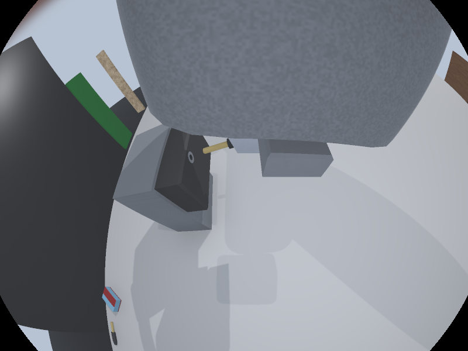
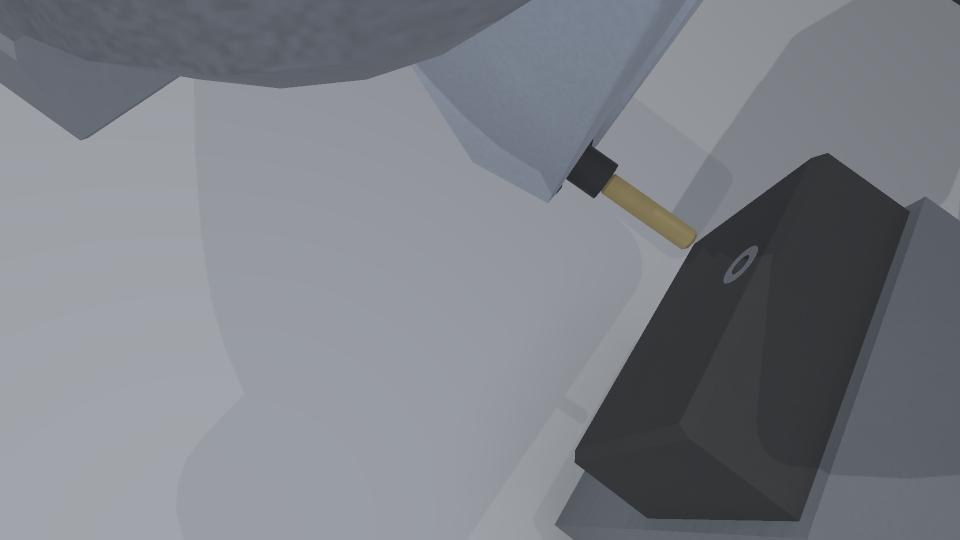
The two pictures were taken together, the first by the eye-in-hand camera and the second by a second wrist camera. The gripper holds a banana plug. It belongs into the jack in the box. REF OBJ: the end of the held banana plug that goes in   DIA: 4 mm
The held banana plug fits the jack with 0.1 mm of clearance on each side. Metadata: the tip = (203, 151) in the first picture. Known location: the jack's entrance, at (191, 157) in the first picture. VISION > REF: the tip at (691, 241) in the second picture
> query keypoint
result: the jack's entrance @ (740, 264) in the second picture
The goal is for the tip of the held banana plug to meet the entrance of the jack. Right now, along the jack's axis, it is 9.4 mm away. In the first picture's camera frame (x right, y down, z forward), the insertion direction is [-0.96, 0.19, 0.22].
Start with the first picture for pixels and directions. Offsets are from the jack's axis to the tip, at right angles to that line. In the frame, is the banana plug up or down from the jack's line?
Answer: It's up from the line in the frame.

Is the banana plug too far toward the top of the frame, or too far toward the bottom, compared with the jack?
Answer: Too far toward the top

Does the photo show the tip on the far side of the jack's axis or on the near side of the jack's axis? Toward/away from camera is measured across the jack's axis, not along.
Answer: far side

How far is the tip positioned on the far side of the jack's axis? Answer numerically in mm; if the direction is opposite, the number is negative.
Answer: +1.6

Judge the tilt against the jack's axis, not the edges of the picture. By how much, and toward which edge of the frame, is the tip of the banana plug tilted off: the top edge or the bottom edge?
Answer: 3° toward the bottom edge

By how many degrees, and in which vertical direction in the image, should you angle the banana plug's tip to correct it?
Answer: 3° up

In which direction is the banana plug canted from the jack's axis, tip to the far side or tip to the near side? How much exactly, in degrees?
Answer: 1° to the near side
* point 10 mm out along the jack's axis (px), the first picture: (204, 153)
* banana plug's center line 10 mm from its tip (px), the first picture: (217, 147)
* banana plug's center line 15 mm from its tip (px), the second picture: (620, 191)
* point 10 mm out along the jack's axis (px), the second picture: (693, 230)
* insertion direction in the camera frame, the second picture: [0.80, 0.60, -0.04]
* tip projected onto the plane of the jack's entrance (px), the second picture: (735, 274)
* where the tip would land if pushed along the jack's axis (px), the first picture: (191, 154)

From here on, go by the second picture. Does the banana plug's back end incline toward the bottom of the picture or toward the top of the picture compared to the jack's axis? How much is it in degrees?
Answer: 1° down

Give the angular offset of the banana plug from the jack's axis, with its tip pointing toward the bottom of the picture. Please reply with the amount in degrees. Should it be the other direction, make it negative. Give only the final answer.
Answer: -1

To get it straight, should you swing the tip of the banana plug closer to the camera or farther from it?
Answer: closer

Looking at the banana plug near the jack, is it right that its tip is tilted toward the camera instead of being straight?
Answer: No
